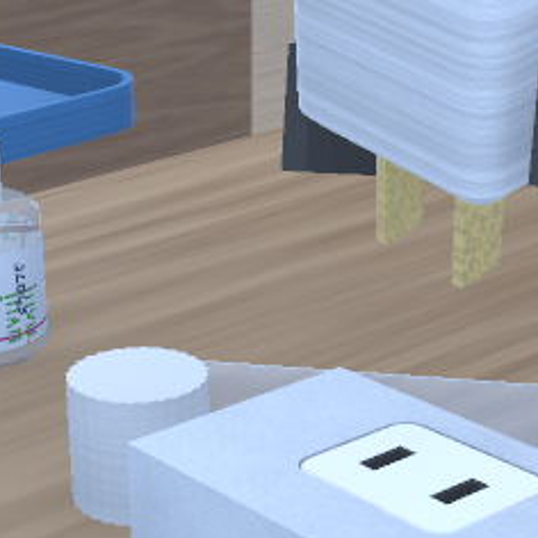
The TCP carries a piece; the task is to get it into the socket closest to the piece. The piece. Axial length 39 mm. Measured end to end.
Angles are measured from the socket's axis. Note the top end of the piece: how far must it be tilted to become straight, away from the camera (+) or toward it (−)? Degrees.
16.3°
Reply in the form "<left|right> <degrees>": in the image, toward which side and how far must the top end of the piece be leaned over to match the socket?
right 1.6
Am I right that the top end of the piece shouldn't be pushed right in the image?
No
